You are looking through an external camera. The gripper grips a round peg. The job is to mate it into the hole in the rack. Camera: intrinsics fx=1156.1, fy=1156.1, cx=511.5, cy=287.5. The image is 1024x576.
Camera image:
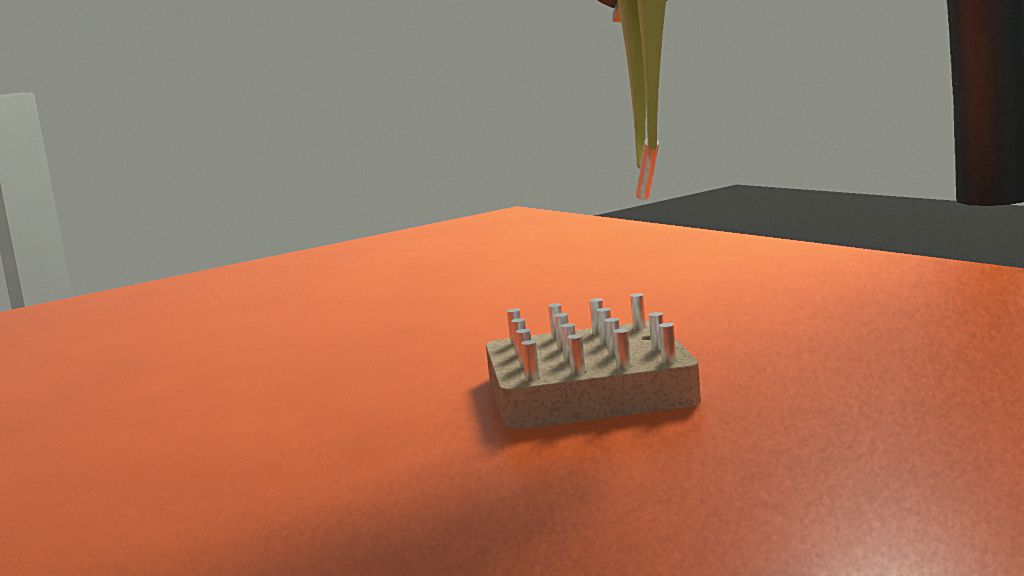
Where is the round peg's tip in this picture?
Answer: (642, 195)

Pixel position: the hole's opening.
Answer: (648, 337)

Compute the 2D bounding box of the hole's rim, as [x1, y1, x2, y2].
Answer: [641, 335, 655, 339]

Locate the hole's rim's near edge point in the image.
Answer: (648, 339)

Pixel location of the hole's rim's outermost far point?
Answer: (648, 335)

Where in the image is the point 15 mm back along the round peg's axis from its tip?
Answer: (646, 171)

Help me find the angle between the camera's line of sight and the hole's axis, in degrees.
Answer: 74

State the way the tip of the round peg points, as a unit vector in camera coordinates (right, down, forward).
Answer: [-0.05, 0.71, 0.70]

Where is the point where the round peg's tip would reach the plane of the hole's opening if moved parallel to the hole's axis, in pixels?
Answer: (653, 340)

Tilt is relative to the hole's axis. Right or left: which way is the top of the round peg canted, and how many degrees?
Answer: Right, 11 degrees

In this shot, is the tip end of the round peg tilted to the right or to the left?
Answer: It's tilted to the left.

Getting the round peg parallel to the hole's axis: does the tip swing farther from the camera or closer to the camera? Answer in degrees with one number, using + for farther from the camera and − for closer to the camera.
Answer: -31

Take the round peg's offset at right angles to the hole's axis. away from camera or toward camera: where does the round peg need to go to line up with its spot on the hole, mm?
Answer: away from camera, 6 mm

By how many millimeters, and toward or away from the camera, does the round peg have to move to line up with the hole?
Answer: 6 mm away from the camera.
